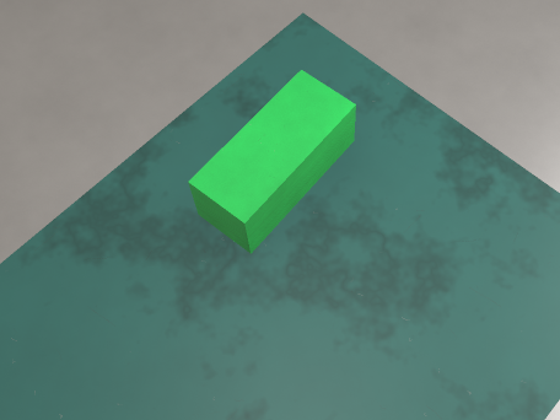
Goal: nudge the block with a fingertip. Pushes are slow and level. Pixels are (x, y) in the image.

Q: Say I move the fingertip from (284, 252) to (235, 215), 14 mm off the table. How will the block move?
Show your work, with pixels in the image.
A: In the image, it goes mostly left.
The center of mass is at (276, 160). Projected to the push's height, it's at (277, 166).
The push's line passes below the center of mass.
Pushing left, below the center of mass, turns it clockwise.
Answer: It slides, and turns clockwise by about 30° (seen from above).
